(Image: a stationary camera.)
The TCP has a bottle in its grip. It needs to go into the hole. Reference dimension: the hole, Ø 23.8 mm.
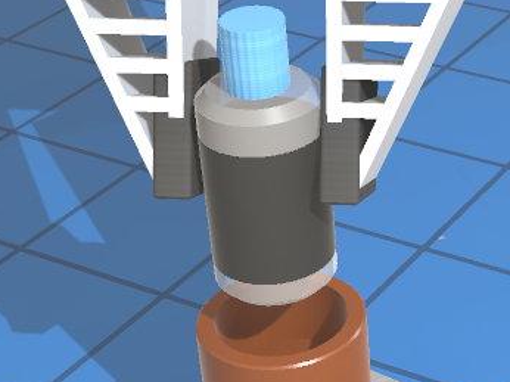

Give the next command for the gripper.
Move the bottle 1 mm closer to the camera. Then push it straight in.
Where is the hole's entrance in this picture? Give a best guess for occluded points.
(281, 316)
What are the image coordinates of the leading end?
(277, 277)
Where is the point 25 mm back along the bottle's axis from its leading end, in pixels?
(265, 154)
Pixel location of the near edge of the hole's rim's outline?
(285, 355)
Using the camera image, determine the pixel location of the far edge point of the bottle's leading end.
(274, 250)
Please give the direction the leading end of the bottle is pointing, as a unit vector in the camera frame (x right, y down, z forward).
[0.01, 0.88, 0.48]
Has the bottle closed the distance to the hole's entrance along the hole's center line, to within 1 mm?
no
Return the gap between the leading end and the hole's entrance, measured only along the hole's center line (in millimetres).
8
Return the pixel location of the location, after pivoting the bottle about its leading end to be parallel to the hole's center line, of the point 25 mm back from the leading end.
(265, 154)
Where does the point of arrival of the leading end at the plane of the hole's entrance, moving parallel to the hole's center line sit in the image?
(280, 313)
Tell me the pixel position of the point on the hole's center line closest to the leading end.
(277, 280)
